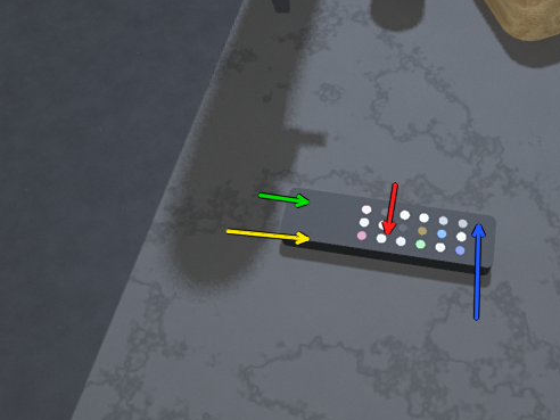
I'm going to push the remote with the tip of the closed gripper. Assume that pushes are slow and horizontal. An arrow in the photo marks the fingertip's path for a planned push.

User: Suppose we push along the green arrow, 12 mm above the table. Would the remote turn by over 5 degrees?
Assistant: No
